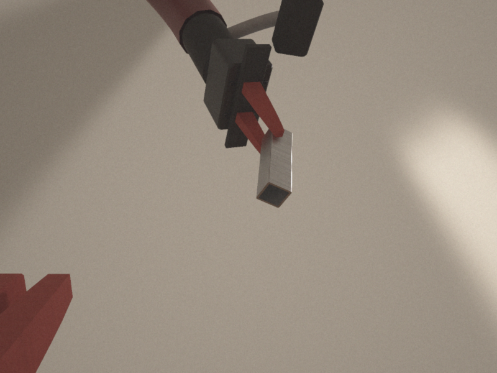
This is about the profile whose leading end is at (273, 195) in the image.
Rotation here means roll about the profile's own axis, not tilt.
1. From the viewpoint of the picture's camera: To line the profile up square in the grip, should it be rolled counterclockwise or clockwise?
Counterclockwise
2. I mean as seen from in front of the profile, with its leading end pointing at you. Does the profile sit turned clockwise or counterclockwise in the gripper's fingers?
Clockwise
